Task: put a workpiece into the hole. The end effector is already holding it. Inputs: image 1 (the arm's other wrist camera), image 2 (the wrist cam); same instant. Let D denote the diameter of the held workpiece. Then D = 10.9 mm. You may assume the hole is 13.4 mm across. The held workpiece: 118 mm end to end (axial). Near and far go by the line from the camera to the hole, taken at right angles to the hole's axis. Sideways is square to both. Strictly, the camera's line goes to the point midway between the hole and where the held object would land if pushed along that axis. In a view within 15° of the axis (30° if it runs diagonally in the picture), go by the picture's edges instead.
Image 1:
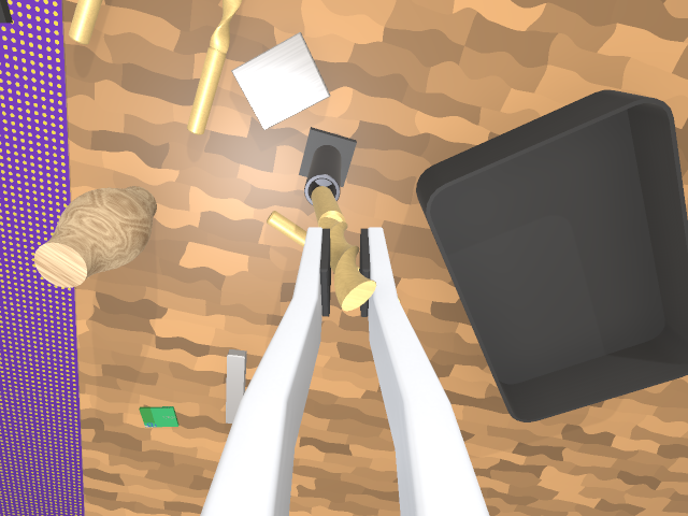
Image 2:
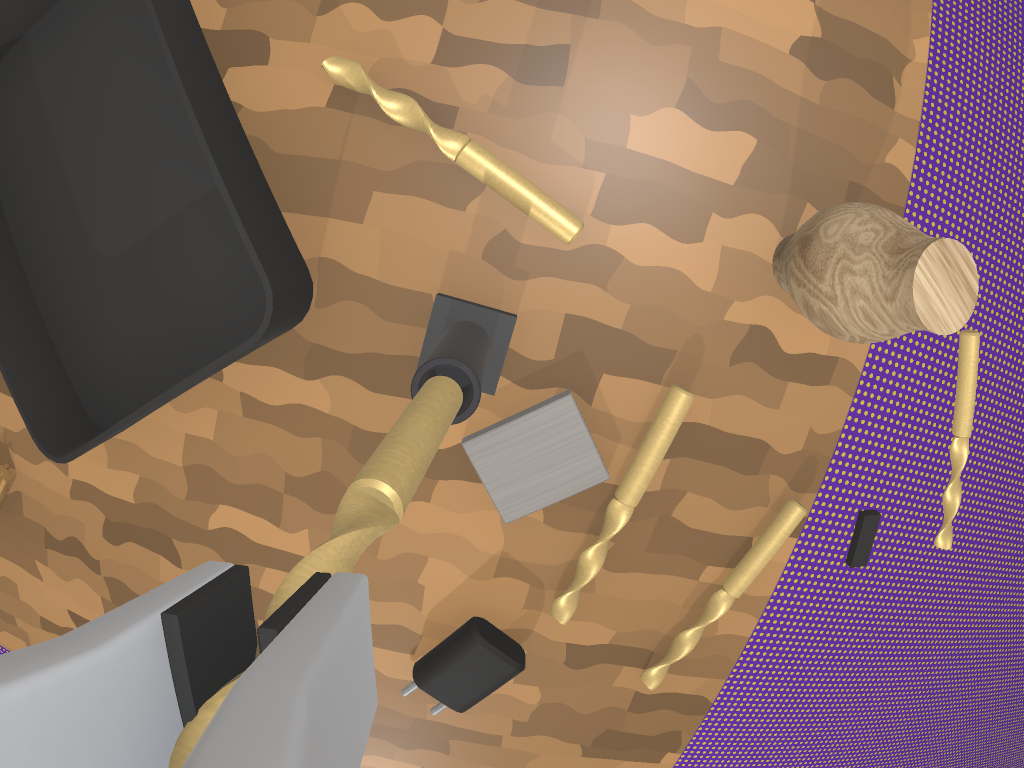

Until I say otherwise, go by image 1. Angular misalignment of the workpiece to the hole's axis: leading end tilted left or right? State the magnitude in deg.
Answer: Left, 6°
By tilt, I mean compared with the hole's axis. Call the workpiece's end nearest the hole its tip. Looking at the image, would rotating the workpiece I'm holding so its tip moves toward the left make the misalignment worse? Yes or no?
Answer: Yes
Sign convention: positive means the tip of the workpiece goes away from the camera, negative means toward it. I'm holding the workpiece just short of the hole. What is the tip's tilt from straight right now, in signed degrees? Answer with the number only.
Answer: 8
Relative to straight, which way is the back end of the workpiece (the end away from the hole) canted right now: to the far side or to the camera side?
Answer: Camera side
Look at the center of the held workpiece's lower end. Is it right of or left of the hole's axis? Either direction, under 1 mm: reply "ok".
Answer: ok
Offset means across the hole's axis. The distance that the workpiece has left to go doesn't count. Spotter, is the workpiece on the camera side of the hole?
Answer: No
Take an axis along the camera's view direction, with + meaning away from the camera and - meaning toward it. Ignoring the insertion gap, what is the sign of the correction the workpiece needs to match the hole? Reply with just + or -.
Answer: -
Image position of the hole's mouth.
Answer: (322, 191)
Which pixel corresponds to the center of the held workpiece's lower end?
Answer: (321, 196)
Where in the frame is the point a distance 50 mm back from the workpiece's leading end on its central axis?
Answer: (331, 222)
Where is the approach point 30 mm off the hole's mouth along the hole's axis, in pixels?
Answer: (318, 213)
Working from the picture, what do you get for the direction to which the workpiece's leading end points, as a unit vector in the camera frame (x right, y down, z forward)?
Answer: [-0.11, -0.33, 0.94]
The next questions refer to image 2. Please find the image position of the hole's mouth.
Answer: (445, 391)
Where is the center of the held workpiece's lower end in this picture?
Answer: (443, 394)
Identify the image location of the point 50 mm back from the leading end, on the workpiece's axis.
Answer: (377, 499)
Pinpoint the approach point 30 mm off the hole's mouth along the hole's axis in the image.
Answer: (429, 428)
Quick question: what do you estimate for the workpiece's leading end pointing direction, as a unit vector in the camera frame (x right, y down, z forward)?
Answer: [0.13, -0.36, 0.92]
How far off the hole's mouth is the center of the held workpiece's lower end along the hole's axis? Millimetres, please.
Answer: 5.0 mm
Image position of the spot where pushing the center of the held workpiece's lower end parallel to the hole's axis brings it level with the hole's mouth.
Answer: (445, 389)
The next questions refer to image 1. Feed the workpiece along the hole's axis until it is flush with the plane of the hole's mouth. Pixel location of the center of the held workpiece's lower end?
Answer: (322, 193)
